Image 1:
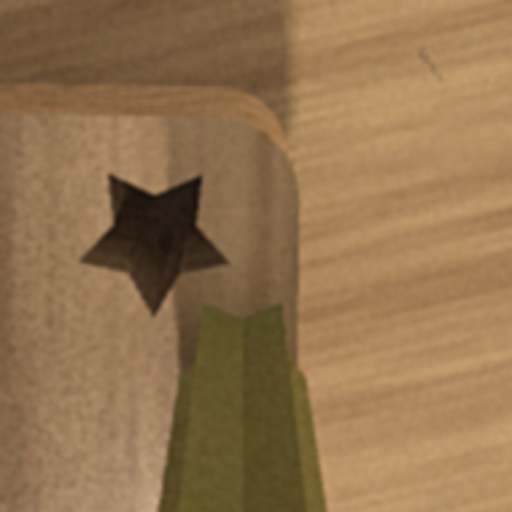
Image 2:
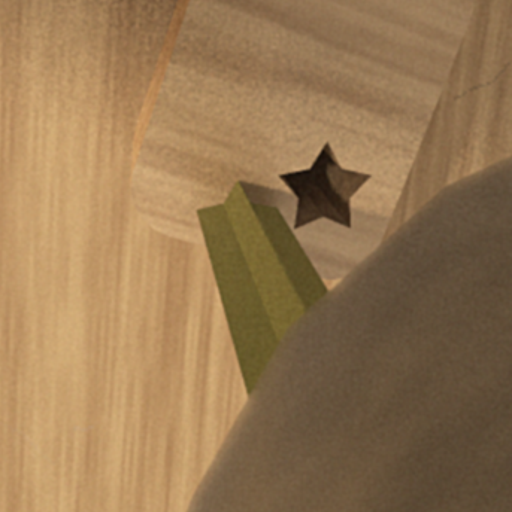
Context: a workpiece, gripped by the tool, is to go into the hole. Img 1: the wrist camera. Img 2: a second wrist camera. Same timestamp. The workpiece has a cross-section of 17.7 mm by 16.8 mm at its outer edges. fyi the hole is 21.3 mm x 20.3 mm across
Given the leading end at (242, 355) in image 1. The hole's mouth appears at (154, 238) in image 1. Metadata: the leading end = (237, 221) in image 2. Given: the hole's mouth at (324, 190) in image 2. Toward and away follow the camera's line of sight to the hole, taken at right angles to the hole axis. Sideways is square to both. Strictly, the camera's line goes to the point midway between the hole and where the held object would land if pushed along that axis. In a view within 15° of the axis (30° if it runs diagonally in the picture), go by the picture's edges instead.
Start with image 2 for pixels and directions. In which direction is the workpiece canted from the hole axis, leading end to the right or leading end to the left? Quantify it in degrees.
left, 1°
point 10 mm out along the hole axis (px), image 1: (150, 253)
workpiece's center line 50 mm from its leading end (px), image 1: (242, 478)
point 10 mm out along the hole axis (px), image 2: (334, 202)
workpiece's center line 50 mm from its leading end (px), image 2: (275, 311)
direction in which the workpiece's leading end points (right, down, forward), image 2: [-0.24, -0.27, 0.93]
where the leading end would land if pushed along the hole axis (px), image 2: (236, 220)
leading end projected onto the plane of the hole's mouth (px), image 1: (242, 355)
